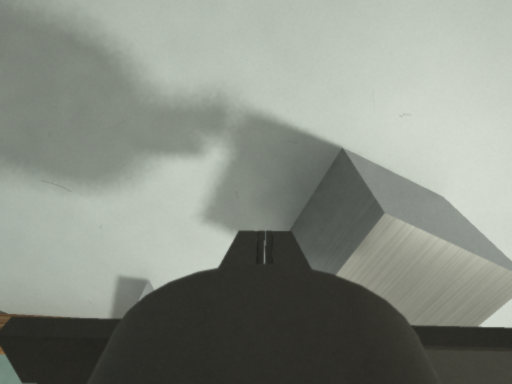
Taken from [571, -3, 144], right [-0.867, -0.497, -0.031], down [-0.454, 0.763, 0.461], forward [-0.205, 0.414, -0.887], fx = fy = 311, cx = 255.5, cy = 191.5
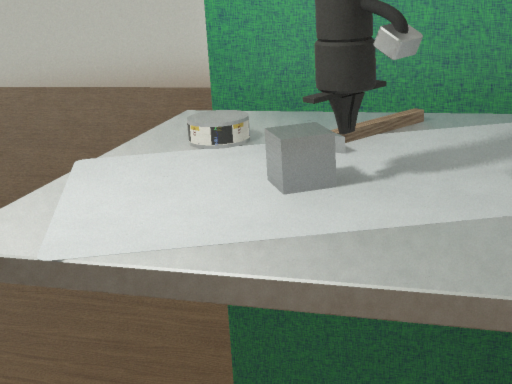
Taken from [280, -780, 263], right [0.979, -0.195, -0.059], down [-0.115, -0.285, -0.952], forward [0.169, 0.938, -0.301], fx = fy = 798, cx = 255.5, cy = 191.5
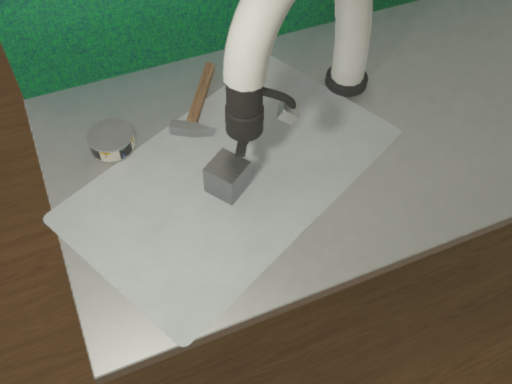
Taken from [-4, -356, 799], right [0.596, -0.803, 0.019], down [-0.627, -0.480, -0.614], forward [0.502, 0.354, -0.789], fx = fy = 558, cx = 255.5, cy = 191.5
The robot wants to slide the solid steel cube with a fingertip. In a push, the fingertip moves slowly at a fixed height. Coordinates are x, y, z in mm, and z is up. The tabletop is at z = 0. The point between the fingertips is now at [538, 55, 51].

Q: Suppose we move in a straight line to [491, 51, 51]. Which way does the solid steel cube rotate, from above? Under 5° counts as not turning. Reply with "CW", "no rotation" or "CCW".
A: no rotation

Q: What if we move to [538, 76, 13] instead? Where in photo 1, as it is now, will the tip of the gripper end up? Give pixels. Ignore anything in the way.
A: [244, 221]

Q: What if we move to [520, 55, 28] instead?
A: [300, 223]
